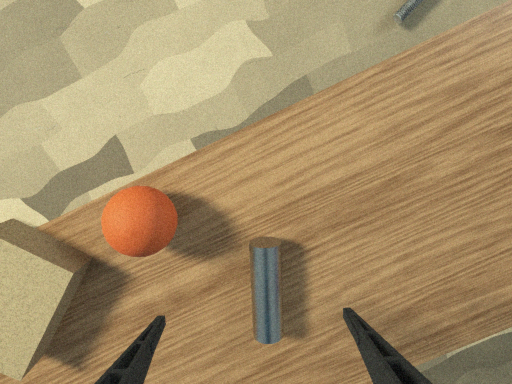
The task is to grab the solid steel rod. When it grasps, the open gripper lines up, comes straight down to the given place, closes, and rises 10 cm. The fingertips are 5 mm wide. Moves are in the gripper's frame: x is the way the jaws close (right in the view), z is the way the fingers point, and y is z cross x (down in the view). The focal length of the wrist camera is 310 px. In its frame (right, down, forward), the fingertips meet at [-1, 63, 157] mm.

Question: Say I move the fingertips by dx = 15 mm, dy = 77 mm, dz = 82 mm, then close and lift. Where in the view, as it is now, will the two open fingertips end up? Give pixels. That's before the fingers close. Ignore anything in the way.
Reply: [219, 341] and [328, 336]

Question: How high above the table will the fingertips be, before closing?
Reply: 10 mm

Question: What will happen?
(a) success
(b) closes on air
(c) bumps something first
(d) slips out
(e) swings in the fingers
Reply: b
